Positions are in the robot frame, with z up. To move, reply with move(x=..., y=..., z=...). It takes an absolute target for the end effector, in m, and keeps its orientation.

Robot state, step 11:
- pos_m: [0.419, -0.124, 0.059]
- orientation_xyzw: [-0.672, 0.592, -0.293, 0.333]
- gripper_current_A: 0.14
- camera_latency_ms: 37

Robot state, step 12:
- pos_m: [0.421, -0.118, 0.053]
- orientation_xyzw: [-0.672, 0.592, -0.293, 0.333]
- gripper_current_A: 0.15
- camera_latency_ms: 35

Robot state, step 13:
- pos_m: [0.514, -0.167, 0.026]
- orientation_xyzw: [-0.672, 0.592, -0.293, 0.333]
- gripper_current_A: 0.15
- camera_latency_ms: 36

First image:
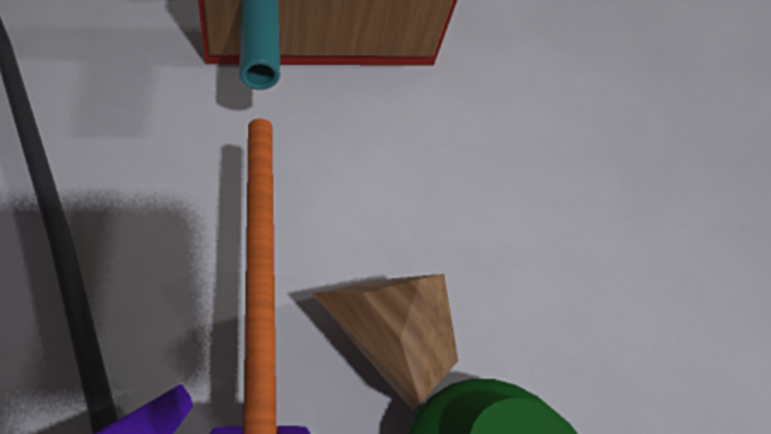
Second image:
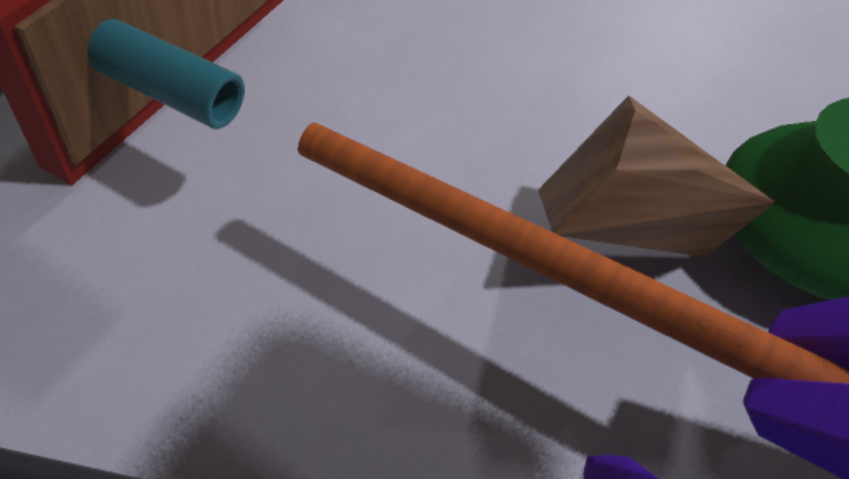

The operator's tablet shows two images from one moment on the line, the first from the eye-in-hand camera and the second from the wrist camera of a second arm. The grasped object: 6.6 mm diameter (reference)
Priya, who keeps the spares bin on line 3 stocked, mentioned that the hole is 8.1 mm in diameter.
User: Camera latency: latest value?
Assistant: 36 ms

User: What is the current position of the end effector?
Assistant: [0.514, -0.167, 0.026]
